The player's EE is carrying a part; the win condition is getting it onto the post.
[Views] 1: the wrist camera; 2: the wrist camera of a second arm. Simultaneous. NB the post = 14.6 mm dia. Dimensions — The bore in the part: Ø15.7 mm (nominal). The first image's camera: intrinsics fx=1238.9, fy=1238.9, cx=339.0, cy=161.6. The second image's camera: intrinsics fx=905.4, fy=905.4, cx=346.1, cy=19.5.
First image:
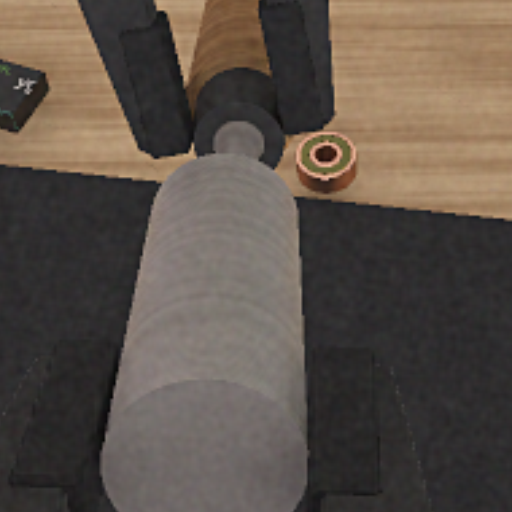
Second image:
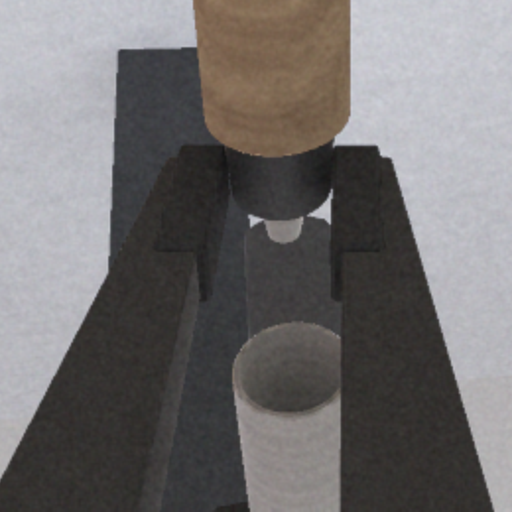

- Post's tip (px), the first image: (236, 167)
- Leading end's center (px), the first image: (225, 219)
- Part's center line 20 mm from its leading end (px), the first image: (218, 301)
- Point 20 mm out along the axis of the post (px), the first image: (228, 236)
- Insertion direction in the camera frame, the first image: [-0.03, -0.42, 0.90]
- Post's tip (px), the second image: (284, 231)
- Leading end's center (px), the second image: (292, 367)
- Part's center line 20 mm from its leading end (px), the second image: (300, 456)
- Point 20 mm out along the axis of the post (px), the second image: (289, 332)
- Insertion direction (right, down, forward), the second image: [0.00, -0.87, -0.50]
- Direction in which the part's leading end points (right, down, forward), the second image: [-0.03, -0.88, -0.47]
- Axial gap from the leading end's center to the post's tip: 22.8 mm
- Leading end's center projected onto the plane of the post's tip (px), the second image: (286, 251)
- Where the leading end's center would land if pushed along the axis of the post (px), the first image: (234, 142)

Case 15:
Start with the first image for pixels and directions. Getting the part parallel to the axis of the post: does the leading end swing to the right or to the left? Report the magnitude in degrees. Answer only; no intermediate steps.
1° right

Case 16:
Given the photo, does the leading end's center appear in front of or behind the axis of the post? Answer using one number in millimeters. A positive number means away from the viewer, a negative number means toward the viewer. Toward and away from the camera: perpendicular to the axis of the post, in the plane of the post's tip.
-3.8

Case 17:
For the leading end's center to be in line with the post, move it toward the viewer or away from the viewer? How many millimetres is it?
3.8 mm away

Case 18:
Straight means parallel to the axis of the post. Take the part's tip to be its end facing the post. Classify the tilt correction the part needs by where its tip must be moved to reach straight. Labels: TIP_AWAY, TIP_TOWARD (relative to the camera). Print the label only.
TIP_TOWARD

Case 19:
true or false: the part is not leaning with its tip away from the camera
false

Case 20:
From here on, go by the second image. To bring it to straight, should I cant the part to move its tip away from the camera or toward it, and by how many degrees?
Tip toward the camera, 2°

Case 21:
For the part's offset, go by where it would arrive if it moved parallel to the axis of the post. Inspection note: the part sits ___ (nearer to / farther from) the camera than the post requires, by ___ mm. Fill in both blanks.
Nearer to, 3.8 mm
